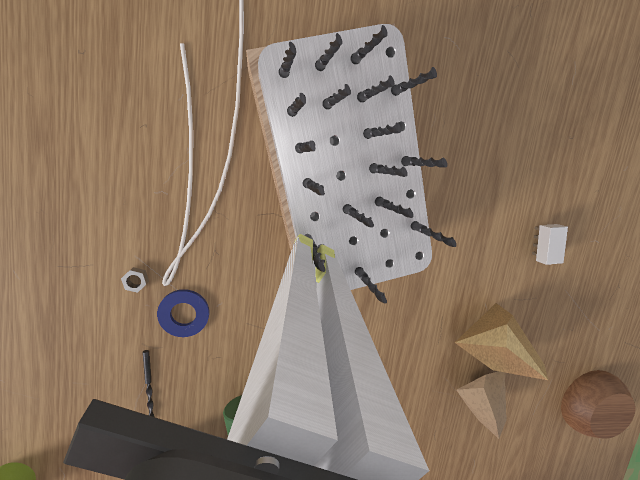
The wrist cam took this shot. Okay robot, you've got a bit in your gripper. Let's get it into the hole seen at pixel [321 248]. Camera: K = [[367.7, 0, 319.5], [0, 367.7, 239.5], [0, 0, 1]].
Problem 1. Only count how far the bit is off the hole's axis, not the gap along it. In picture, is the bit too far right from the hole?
No
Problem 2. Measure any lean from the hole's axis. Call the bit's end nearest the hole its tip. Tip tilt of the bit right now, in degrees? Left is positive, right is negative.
-2°
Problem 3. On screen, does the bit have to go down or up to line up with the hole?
Down
